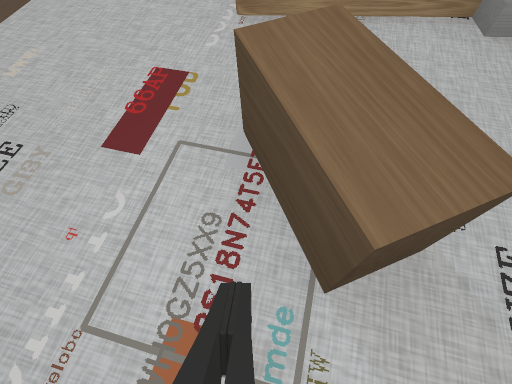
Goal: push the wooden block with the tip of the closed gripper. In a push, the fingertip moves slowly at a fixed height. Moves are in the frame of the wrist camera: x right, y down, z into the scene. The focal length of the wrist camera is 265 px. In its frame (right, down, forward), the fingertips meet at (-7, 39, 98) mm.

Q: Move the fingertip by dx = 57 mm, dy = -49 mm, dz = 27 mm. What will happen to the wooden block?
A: It slides, and turns counterclockwise by about 35° (seen from above).
